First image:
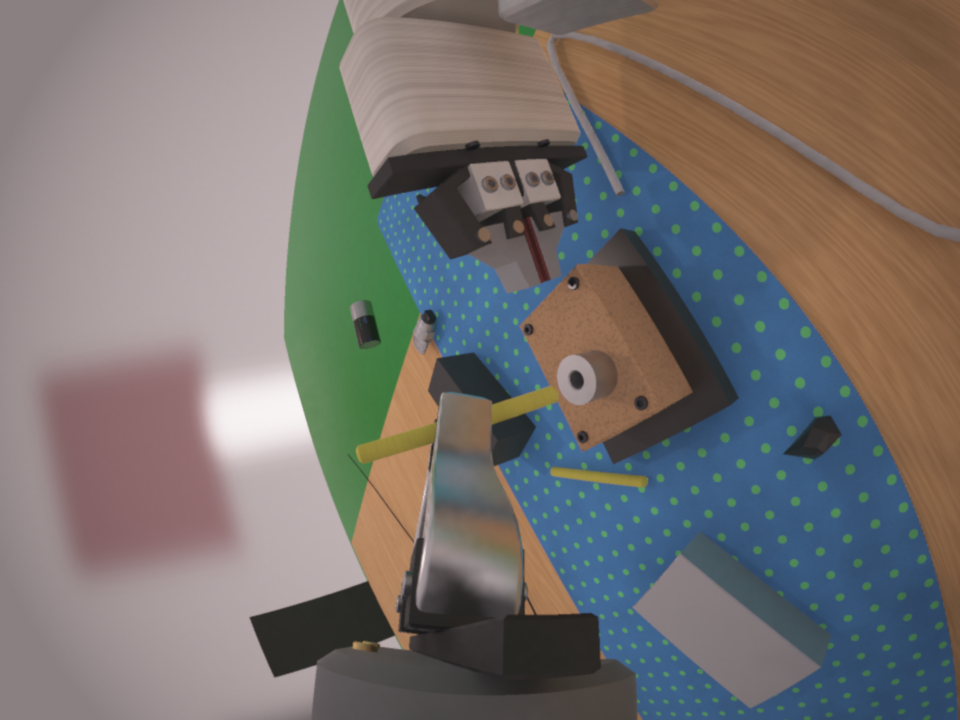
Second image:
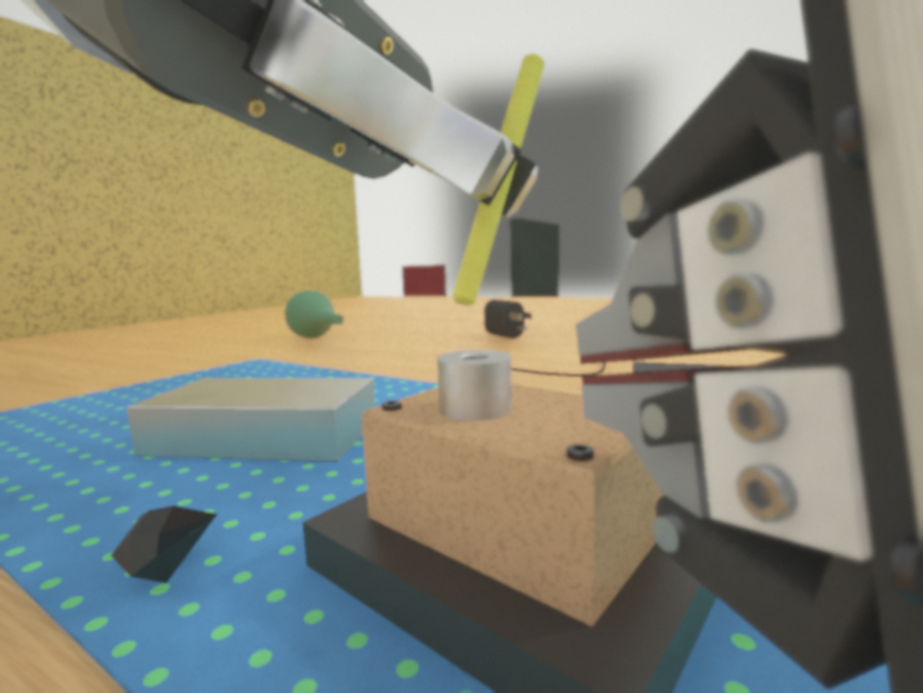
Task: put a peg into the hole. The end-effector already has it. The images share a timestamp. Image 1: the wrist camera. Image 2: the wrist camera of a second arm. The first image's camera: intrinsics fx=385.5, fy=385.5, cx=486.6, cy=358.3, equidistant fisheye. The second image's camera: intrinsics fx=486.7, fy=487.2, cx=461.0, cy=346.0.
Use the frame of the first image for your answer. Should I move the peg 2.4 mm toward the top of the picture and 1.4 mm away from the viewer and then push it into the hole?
No. Tilt the peg's rear end 3 degrees toward the top of the picture and 24 degrees toward the viewer, pivoting on its tip. Then make that move, and slide it straight in.
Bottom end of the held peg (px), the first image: (555, 393)
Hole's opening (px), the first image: (575, 380)
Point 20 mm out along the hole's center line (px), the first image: (536, 391)
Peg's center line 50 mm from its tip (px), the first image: (408, 440)
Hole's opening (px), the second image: (474, 356)
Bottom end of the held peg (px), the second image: (462, 303)
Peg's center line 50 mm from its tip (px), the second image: (517, 117)
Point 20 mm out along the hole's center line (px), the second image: (471, 274)
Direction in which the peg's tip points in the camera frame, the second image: [-0.28, 0.95, -0.10]
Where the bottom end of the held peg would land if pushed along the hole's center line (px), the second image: (463, 355)
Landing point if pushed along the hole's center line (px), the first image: (580, 385)
